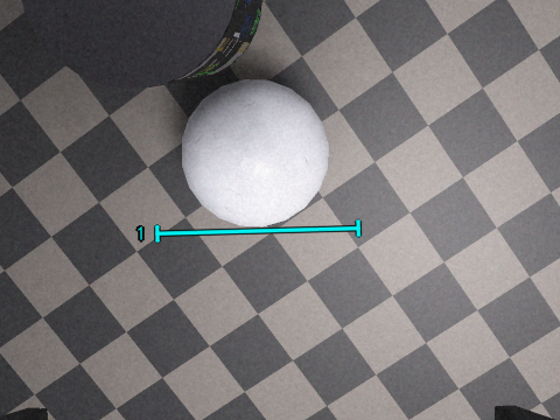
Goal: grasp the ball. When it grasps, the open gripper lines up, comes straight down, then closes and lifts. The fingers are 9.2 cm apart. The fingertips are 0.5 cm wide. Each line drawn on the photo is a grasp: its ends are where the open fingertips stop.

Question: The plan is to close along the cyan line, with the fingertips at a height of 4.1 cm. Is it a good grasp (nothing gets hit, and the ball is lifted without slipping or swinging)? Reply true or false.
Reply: false
